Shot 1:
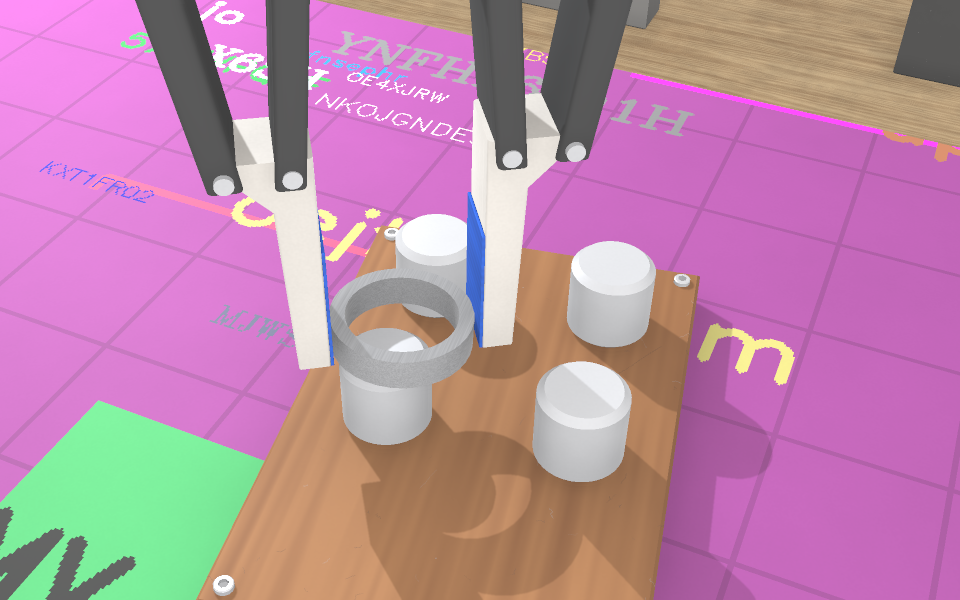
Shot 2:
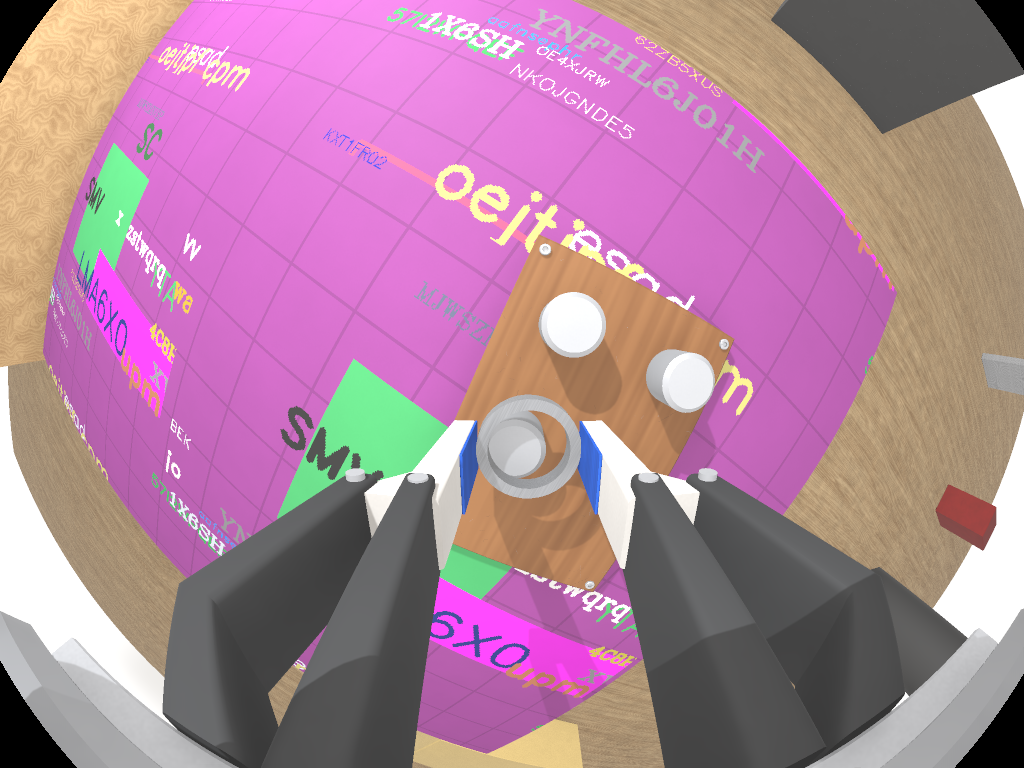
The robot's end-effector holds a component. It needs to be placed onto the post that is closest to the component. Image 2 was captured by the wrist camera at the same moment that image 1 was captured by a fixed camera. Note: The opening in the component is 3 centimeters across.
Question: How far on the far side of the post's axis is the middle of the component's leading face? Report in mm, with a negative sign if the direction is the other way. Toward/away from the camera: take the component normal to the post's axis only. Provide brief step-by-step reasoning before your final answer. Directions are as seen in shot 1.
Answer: Shot 1: leading end at (401, 339), post at (385, 353)
Shot 2: leading end at (527, 443), post at (514, 451)
Let g be the gap along the axis, d the offset away from shot 1's camera, and s the offset to the right in shot 1
s ≈ 4.5 mm
In shot 1 it looks 3.6 mm out along the axis: 0.73 g + 0.69 d - 0.01 s = 3.6
In shot 2 it looks -3.4 mm out along the axis: 0.34 g - 0.94 d + 0.07 s = -3.4
Solving: g = 0.9 mm, d = 4.3 mm
So: 4.3
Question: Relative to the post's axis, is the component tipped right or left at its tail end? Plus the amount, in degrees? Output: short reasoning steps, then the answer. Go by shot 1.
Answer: Leading end at (401, 339)
10 mm back along its center line: (402, 310)
If it were straight, that would be at (400, 311)
The difference has a component of 1.6 px right
At about 3.83 px/mm, that's 1.6 / 3.83 = 0.4 mm
Its tail end leans asin(0.4 / 10) = 2° that way, so its leading end points left
So: Right, 2°
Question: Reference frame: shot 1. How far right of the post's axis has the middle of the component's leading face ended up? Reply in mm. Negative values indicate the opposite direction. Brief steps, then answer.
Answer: Leading end at (401, 339), post at (385, 353)
Gap along the axis ≈ 1.0 mm
Pushed straight on, it lands at (401, 342)
Its miss has a component of 17.0 px right
Scale that way ≈ 3.77 px/mm
Offset = 17.0 / 3.77 = 4.5 mm
So: 4.5
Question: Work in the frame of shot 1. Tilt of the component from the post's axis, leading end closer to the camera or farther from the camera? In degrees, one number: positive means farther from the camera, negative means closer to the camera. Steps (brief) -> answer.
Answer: If it were straight, the component would be seen about 47° from end-on
It's seen about 48° from end-on
Its tail end leans 48 - 47 = 1° farther from the camera, so its leading end points closer to the camera
So: -1
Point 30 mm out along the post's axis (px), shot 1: (381, 265)
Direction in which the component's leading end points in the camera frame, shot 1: [-0.06, 0.77, 0.64]
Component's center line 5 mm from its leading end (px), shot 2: (528, 447)
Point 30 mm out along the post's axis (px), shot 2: (513, 483)
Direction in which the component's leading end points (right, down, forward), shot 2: [-0.03, -0.12, 0.99]
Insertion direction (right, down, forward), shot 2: [0.01, -0.13, 0.99]
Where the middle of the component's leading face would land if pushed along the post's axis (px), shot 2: (527, 442)
